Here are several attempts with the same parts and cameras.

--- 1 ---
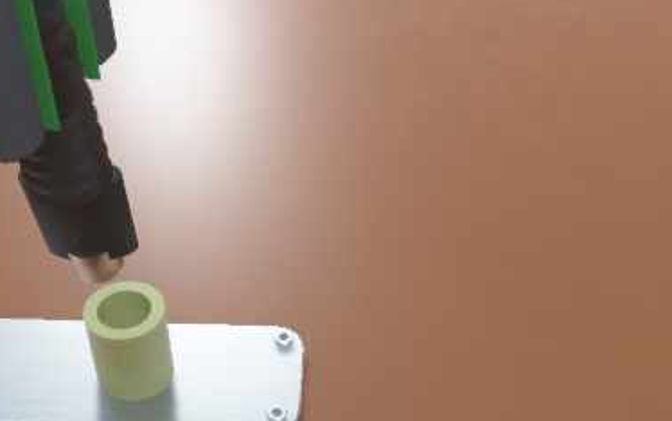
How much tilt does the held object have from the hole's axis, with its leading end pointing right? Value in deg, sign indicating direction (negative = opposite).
4

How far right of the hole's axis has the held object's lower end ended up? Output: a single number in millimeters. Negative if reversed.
-3.7

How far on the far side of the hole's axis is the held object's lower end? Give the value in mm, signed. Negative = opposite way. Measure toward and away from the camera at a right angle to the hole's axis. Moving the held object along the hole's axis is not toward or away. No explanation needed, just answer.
2.7
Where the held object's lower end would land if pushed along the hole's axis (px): [107, 304]

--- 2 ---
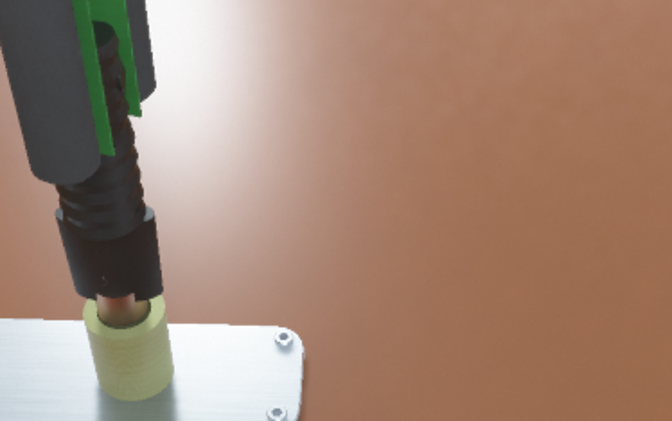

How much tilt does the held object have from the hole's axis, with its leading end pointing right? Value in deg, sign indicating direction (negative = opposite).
0

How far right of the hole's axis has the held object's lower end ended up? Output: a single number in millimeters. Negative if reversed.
-0.2

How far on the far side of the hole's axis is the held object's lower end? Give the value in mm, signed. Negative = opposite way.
0.2
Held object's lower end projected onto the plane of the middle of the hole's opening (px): [122, 309]

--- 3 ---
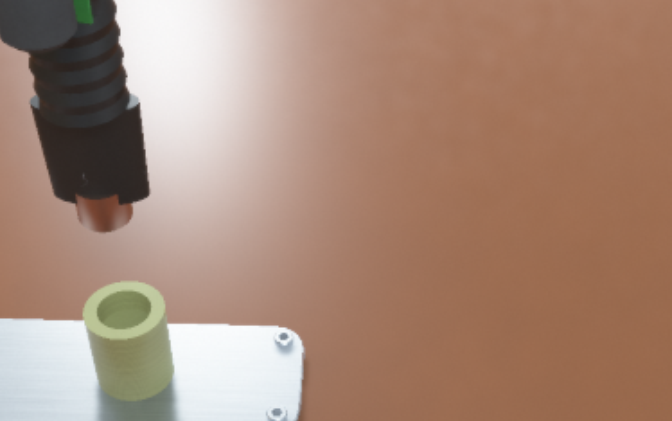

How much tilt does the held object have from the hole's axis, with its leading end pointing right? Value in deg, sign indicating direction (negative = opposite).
0

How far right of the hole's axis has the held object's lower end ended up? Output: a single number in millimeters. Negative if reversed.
0.0

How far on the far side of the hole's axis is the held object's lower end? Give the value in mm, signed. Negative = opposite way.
0.0
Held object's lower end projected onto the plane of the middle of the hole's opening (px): [124, 309]

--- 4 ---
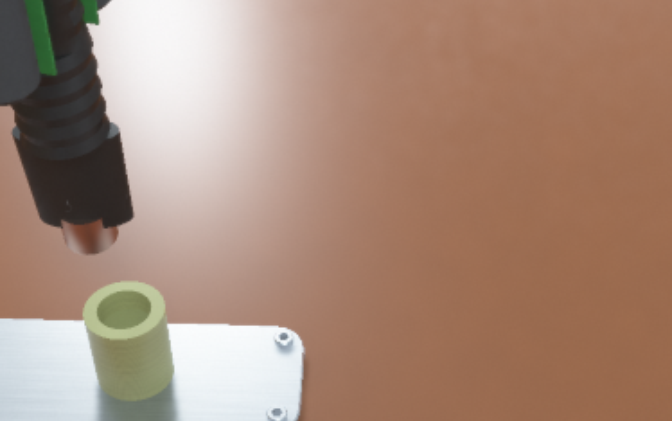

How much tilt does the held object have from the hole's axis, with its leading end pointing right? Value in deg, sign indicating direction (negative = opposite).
2

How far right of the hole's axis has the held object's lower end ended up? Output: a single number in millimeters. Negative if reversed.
-4.0
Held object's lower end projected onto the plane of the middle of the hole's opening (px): [107, 311]

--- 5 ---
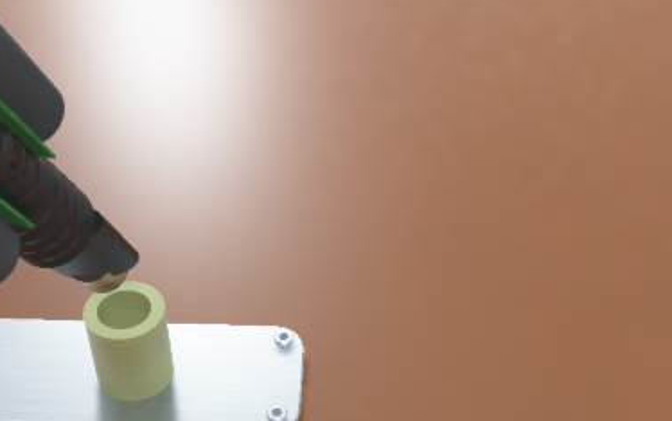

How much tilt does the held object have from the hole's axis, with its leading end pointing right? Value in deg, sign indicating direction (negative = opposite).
17

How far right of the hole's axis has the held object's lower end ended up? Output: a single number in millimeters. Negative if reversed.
-2.5

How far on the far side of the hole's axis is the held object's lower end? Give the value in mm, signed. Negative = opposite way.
-0.3
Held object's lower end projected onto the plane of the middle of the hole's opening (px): [113, 312]

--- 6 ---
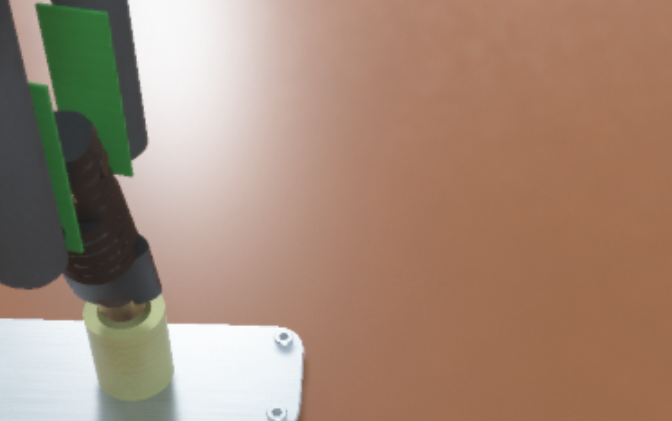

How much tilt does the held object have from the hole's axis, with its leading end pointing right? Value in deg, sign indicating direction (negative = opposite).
6

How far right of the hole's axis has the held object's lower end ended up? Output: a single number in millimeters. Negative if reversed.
0.1

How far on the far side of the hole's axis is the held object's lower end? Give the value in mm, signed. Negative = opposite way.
0.3
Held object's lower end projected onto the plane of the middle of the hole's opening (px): [124, 308]

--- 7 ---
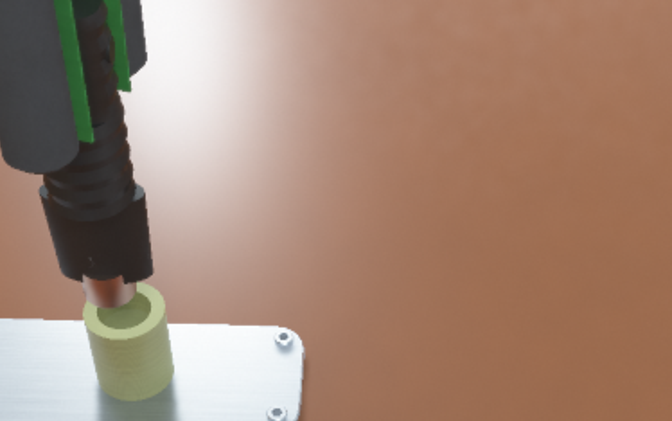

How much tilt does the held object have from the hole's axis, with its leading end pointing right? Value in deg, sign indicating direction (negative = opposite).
0

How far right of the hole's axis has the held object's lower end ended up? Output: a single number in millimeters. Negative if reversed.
-2.2

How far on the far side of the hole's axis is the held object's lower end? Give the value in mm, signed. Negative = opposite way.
-5.3
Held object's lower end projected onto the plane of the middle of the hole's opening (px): [118, 326]

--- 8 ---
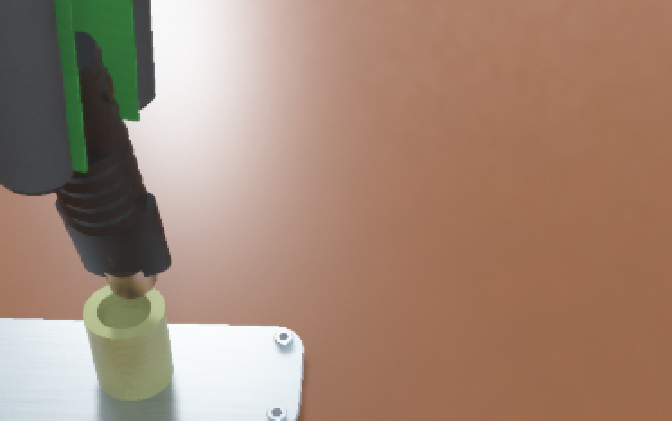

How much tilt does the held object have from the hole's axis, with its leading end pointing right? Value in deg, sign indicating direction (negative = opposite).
6

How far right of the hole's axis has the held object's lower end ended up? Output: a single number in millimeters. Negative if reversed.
3.5

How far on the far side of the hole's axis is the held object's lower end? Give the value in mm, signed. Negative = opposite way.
4.5
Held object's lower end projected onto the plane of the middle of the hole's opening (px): [135, 294]
